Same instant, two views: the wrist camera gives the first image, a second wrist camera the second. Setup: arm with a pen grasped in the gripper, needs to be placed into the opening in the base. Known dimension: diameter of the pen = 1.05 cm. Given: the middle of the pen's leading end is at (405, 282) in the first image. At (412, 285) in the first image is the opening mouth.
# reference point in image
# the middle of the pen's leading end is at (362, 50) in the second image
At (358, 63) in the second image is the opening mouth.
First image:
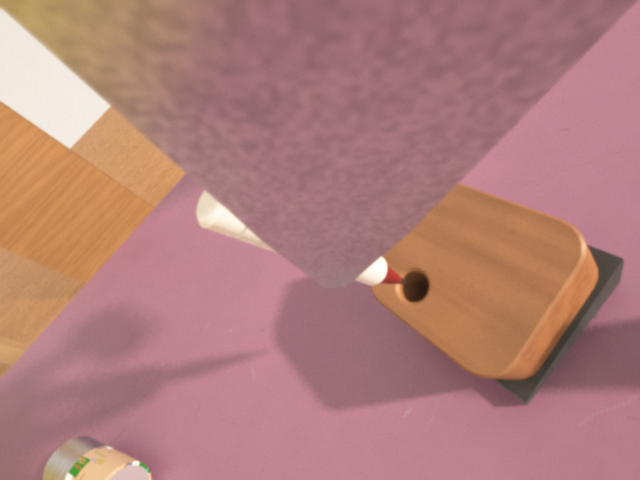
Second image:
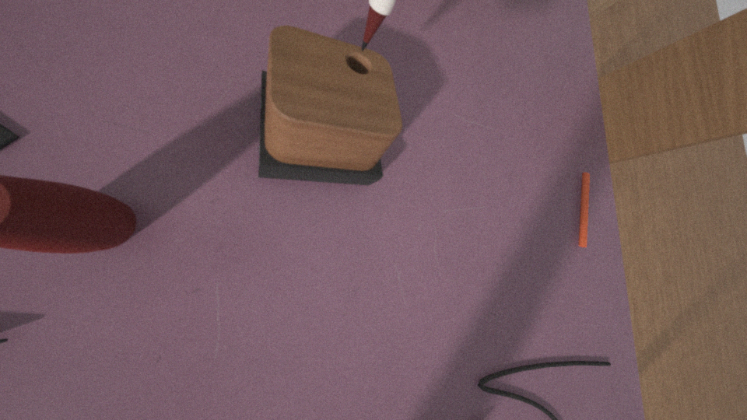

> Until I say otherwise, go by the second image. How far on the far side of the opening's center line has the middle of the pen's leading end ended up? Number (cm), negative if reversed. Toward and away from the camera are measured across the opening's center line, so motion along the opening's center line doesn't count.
-0.06

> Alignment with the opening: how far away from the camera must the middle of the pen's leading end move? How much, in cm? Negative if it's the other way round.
+0.06

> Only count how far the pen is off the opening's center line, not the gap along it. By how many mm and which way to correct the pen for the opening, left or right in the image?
0.9 mm right

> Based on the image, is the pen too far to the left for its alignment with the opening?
Yes

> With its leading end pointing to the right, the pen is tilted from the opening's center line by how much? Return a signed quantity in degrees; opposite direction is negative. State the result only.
0
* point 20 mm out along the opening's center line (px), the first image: (386, 275)
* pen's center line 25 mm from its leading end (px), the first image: (368, 268)
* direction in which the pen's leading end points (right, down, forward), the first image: [0.66, 0.29, 0.70]
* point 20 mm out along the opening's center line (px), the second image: (373, 27)
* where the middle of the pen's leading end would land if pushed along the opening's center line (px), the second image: (357, 62)
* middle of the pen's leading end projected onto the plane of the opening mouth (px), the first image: (414, 286)
